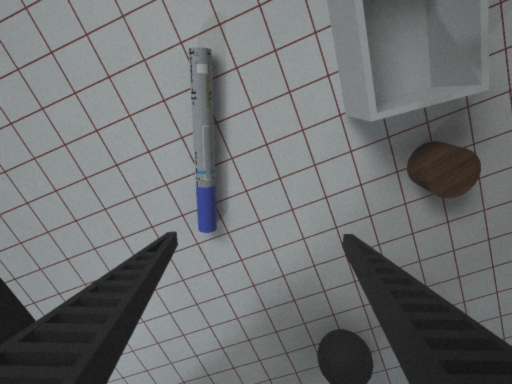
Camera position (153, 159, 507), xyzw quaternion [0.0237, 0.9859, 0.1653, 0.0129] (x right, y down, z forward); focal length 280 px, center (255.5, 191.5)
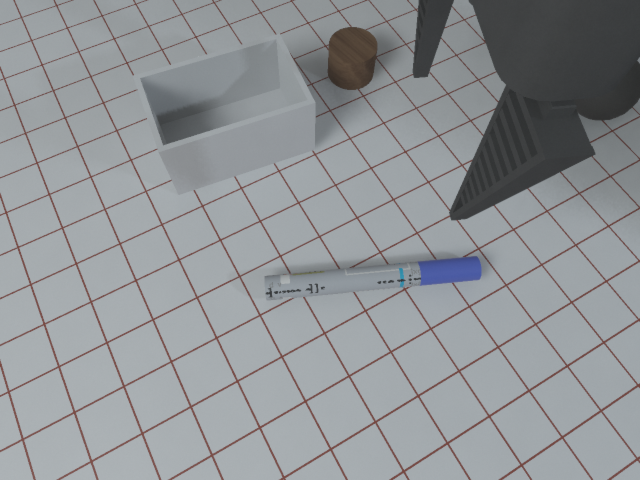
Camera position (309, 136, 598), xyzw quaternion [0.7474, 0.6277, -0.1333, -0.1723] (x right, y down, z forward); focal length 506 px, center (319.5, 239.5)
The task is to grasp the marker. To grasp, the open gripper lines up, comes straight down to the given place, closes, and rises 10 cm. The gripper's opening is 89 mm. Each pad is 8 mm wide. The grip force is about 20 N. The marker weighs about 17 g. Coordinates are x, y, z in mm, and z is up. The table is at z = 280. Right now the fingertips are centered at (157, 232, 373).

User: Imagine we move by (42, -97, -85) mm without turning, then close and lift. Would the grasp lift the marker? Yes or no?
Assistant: Yes

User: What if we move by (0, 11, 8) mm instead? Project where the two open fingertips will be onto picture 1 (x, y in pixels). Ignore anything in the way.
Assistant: (175, 265) and (346, 267)

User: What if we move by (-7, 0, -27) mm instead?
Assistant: (200, 217) and (341, 218)

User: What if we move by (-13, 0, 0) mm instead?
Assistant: (201, 237) and (368, 240)

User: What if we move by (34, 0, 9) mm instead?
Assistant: (107, 249) and (280, 251)
